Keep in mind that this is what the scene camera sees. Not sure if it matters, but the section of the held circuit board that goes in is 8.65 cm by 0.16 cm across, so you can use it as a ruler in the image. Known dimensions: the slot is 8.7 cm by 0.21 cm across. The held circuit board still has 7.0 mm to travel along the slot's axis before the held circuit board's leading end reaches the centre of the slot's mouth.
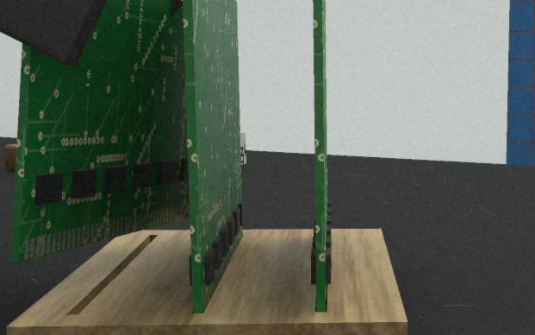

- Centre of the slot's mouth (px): (120, 267)
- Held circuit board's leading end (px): (118, 235)
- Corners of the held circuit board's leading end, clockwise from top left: (16, 260), (184, 217), (190, 217), (24, 261)
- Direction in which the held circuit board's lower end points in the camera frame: [-0.11, 0.98, 0.15]
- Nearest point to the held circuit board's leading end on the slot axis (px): (119, 235)
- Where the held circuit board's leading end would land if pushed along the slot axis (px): (120, 267)
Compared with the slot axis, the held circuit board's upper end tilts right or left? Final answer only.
Right
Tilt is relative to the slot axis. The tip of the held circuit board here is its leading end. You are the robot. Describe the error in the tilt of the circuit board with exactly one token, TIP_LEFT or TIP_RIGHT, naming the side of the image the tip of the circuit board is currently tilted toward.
TIP_LEFT
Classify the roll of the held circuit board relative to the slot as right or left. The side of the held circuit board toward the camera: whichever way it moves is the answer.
Left
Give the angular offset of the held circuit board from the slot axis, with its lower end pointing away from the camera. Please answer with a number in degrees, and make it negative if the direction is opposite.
0
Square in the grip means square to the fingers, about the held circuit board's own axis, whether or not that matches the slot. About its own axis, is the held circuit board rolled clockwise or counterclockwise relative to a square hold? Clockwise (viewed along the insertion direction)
Clockwise
